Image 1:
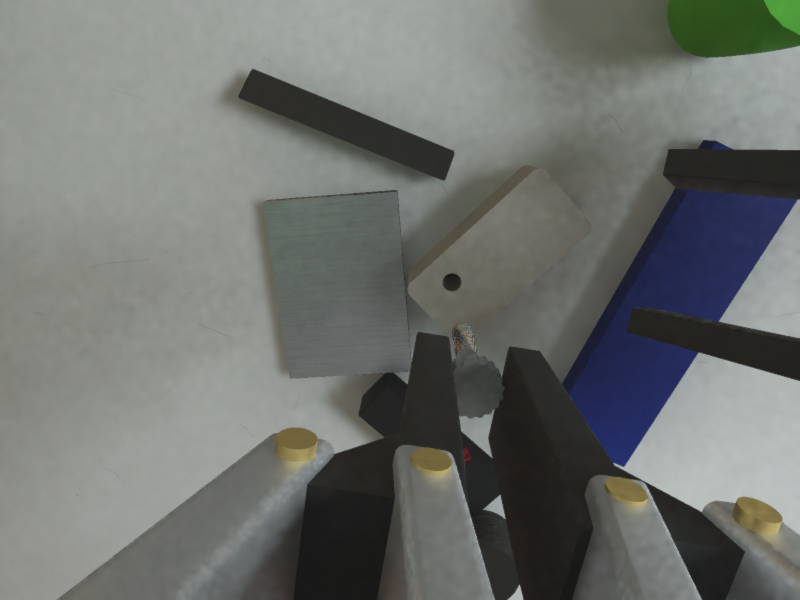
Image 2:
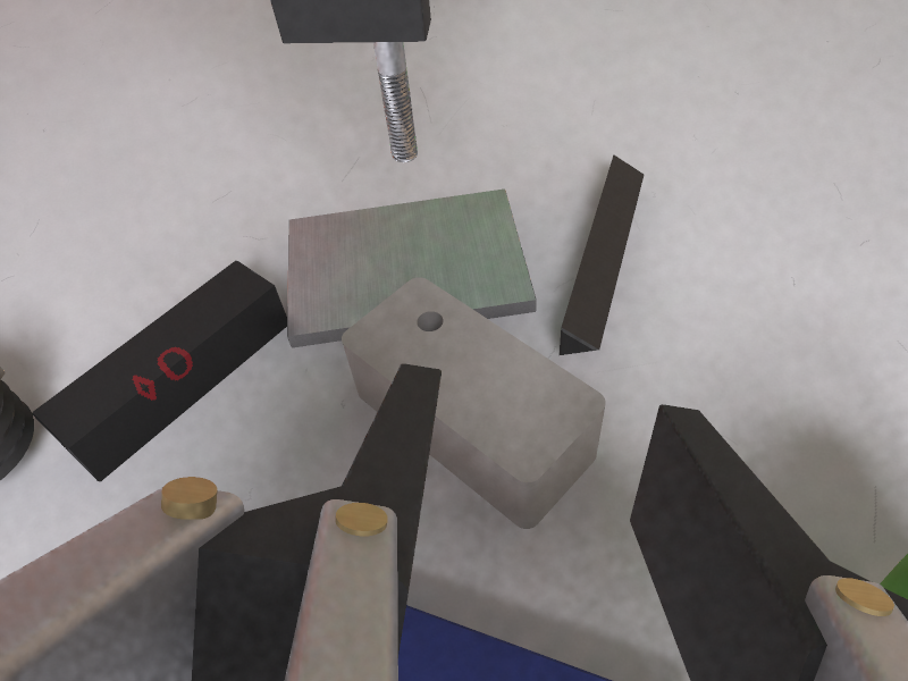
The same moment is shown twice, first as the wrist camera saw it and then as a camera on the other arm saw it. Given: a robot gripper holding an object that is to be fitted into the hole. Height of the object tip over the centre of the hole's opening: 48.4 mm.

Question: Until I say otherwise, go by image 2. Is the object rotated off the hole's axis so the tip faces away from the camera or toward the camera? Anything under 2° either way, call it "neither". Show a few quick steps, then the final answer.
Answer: If it were straight, the object would be seen about 54° from end-on
It's seen about 54° from end-on
Its tail end leans 54 - 54 = 0°
So: neither
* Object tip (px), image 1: [461, 331]
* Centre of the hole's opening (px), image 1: [452, 282]
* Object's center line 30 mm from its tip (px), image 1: [471, 381]
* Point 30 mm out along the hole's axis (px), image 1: [457, 309]
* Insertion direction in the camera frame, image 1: [0.03, -0.29, 0.96]
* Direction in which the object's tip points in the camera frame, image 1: [0.03, -0.29, 0.96]
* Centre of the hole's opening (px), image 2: [430, 321]
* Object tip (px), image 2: [404, 154]
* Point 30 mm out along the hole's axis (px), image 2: [416, 228]
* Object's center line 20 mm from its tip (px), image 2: [390, 54]
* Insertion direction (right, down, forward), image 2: [0.07, 0.62, 0.78]
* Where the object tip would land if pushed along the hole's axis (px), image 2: [429, 321]
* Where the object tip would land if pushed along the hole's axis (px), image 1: [452, 282]
